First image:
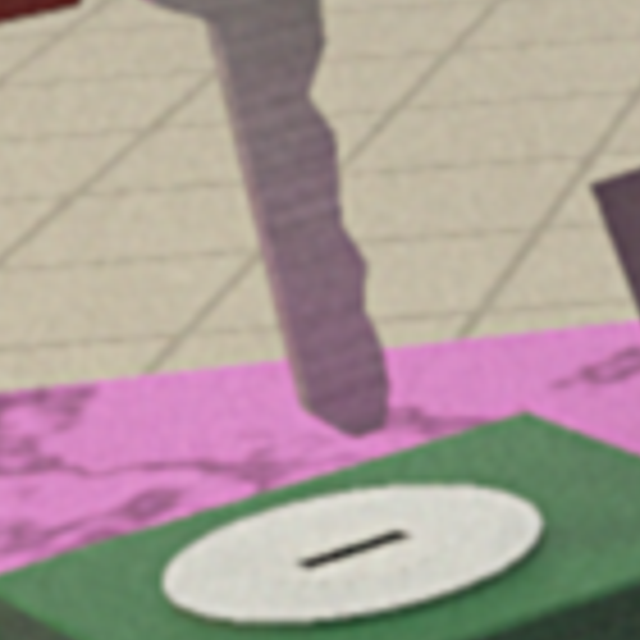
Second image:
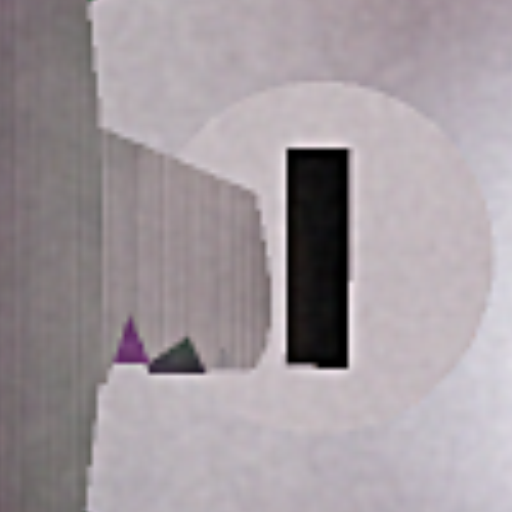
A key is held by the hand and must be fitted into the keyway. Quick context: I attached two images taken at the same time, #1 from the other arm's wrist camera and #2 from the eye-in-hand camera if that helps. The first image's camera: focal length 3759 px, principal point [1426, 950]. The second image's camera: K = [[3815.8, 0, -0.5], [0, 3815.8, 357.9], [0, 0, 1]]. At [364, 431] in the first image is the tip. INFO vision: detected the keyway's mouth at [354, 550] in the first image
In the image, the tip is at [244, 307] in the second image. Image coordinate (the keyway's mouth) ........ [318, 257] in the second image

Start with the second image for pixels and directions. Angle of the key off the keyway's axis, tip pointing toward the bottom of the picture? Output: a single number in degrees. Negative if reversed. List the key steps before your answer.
Tip at [244, 307]
30 mm back along its center line: [70, 264]
If it were straight, that would be at [86, 295]
The difference has a component of 31.1 px toward the top of the picture
At about 32.17 px/mm, that's 31.1 / 32.17 = 1.0 mm
Its back end leans asin(1.0 / 30) = 2° that way, so its tip points toward the bottom of the picture
So: 2
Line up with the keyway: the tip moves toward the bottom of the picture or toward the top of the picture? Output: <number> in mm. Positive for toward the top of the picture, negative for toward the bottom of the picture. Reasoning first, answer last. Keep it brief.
Tip at [244, 307], keyway at [318, 257]
Gap along the axis ≈ 9.3 mm
Pushed straight in, it lands at [281, 310]
Its miss has a component of 52.9 px toward the bottom of the picture
Scale that way ≈ 24.36 px/mm
Offset = 52.9 / 24.36 = 2.2 mm
So: 2.2
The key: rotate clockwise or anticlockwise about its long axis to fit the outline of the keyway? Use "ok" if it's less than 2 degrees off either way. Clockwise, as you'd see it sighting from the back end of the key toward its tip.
ok
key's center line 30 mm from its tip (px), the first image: [271, 43]
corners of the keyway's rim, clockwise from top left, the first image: [293, 563], [398, 529], [414, 536], [308, 570]
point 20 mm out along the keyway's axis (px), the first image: [299, 299]
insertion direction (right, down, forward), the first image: [0.08, 0.89, 0.45]
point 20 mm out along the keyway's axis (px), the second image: [237, 243]
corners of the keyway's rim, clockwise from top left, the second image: [287, 147], [350, 147], [348, 367], [285, 367]
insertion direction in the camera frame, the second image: [0.23, 0.00, 0.97]
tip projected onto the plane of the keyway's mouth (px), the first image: [388, 546]
